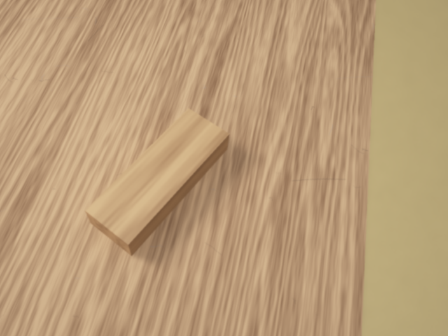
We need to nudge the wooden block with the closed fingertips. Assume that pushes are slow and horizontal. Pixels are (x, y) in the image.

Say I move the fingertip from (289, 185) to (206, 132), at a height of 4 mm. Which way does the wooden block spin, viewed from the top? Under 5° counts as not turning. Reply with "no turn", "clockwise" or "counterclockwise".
counterclockwise

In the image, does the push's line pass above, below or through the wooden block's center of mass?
Above it

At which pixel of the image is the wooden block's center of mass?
(161, 177)

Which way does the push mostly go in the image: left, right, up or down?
left
